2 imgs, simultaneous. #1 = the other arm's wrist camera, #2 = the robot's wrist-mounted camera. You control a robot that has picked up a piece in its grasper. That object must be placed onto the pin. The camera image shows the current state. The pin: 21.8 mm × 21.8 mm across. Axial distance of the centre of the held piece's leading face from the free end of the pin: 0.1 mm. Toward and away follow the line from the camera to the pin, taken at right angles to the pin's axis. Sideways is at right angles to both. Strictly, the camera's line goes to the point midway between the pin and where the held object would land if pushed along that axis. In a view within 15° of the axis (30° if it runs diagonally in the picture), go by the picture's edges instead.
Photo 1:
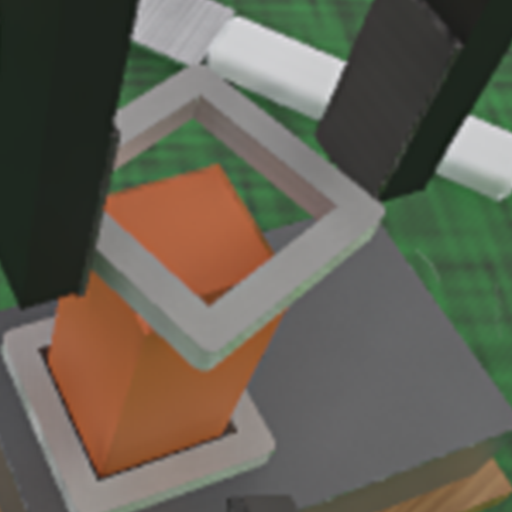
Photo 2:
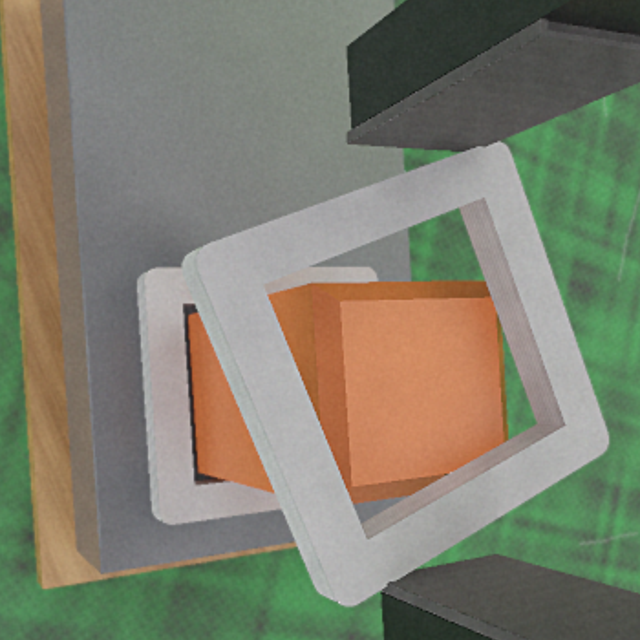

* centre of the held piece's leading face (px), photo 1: [196, 215]
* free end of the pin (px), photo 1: [187, 235]
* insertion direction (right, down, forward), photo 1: [-0.07, 0.61, 0.79]
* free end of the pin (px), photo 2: [426, 387]
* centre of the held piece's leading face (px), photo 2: [403, 362]
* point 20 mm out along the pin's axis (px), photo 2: [546, 387]
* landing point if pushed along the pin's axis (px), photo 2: [403, 362]
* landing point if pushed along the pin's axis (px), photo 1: [196, 215]
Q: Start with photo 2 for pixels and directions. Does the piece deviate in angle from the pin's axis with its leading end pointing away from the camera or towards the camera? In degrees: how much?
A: 0.0°
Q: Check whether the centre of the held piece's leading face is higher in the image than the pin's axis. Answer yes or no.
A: yes
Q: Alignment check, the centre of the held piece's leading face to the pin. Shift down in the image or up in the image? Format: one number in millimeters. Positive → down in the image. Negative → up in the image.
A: 3
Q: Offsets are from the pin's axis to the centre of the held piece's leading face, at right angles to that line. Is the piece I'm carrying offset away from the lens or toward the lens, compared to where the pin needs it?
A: It's offset toward the lens.
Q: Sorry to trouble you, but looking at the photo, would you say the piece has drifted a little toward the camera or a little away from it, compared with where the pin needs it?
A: toward
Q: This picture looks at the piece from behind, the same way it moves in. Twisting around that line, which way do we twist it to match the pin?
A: Clockwise.
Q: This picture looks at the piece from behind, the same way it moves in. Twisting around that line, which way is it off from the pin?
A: Counterclockwise.
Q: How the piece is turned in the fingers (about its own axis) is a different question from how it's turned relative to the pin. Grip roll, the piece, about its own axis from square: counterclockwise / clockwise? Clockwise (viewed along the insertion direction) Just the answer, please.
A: counterclockwise
